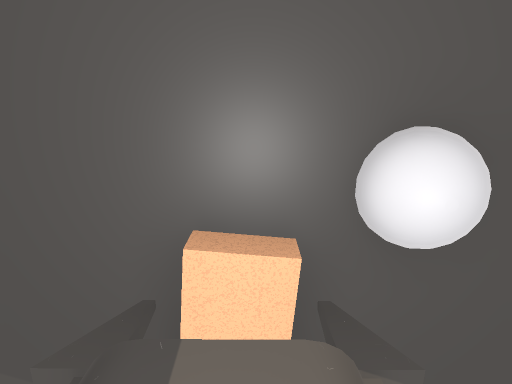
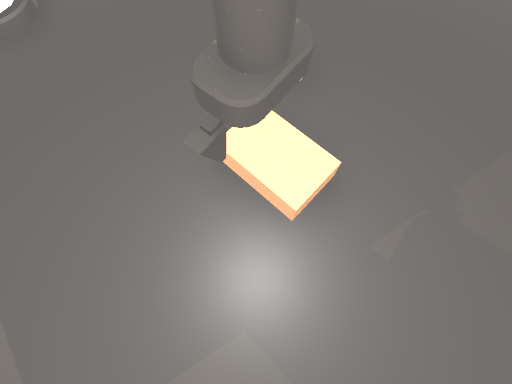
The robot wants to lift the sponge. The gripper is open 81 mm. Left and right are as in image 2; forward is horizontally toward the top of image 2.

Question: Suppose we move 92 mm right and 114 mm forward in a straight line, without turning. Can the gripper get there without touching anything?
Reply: Yes
